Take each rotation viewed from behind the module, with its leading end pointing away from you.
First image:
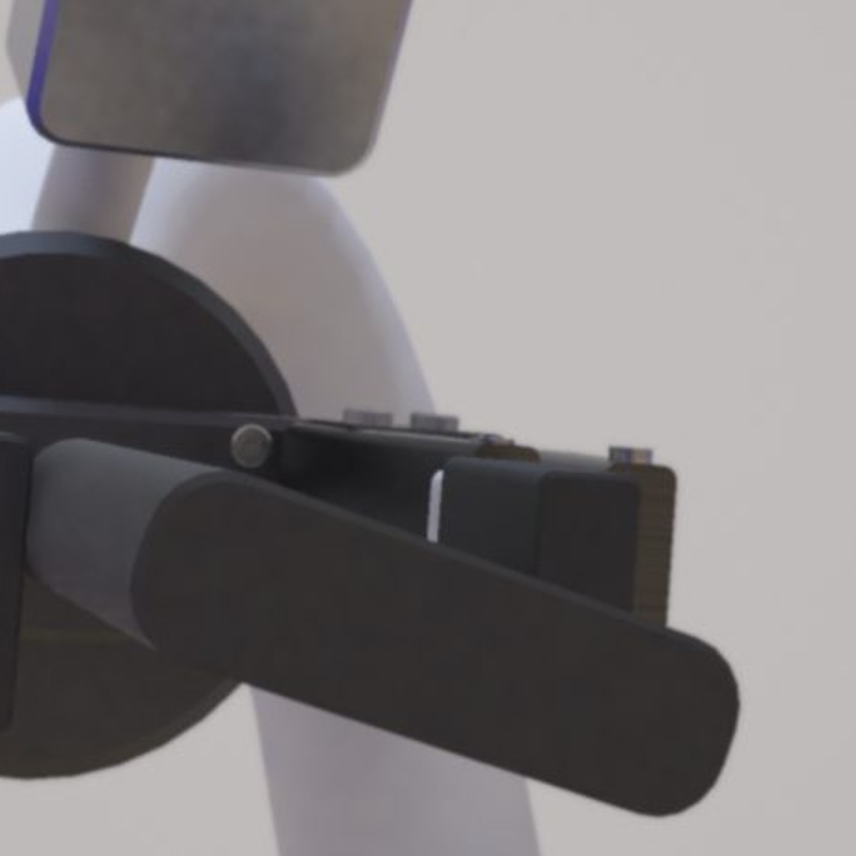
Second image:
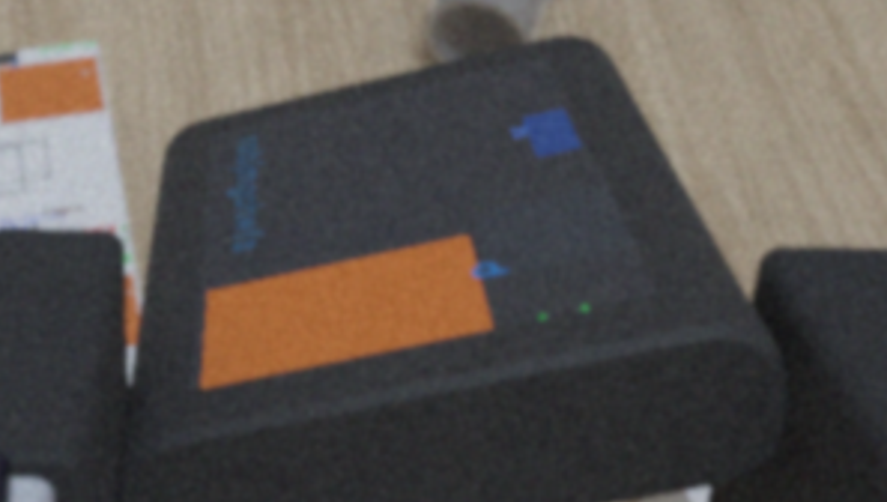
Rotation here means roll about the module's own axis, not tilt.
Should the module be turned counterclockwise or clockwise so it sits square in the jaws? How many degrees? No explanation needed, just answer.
Clockwise, 15.8 deg
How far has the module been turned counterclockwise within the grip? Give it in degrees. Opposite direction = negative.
15.8
